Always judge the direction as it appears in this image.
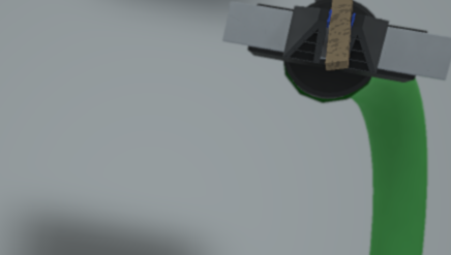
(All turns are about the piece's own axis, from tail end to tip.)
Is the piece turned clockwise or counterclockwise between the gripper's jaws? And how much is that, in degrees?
18° counterclockwise
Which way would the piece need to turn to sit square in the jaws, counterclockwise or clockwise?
Clockwise
